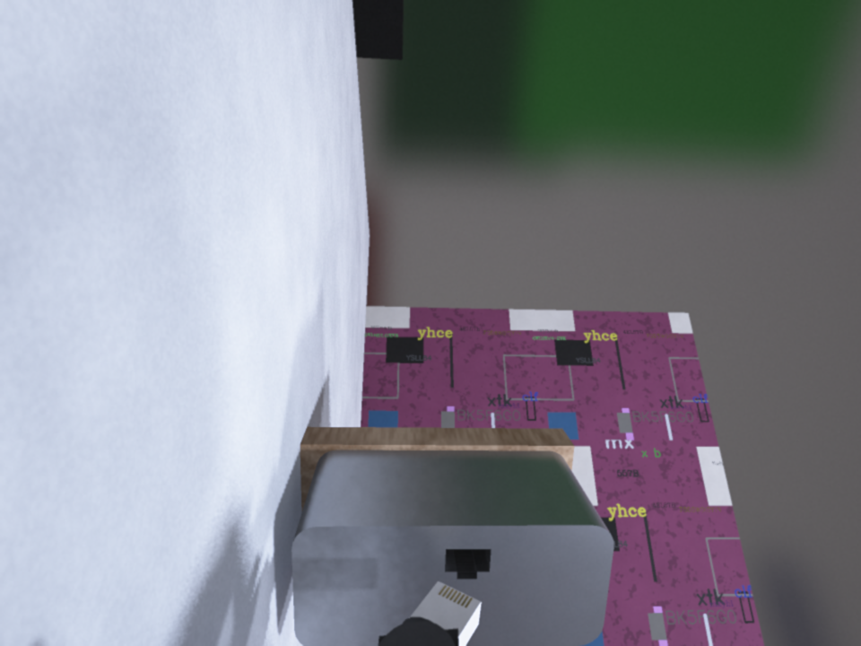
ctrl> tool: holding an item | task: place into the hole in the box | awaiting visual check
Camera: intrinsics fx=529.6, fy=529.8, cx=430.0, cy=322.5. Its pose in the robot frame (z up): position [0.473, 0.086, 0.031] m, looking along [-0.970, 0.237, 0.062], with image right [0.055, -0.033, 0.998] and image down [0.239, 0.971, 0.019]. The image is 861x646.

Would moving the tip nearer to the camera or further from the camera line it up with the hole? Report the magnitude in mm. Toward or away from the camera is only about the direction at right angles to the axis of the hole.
nearer, 1.7 mm
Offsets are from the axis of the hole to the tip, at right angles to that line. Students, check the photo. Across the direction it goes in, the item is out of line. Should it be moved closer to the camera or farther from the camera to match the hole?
Closer
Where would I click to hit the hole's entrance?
x=467, y=560
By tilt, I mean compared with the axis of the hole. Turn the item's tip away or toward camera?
toward
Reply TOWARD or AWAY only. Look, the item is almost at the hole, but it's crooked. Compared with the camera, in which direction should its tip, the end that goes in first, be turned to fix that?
TOWARD
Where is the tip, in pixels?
x=458, y=601
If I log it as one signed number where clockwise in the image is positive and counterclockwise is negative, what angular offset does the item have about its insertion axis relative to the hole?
3°
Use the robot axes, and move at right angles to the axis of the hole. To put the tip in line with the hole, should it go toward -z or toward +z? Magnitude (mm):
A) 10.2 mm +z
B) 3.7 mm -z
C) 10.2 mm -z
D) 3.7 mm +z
D
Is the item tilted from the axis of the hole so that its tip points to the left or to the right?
right
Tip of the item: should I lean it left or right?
Left.
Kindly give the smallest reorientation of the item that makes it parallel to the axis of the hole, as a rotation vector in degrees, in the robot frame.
[0, -32, 0]
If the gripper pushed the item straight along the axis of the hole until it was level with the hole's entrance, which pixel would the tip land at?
x=453, y=568
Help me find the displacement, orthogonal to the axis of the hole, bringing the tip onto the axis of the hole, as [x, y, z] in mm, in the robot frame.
[0.0, -2.4, 3.7]
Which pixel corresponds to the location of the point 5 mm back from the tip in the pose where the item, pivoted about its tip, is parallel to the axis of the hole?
x=460, y=617
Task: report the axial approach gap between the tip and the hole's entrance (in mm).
11.7 mm
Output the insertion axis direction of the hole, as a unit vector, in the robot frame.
[-1.00, 0.00, 0.00]
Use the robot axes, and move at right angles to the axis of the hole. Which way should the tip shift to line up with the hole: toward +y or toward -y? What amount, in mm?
-y, 2.4 mm
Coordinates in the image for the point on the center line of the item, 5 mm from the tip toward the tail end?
x=448, y=615
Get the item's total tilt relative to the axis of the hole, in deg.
32°
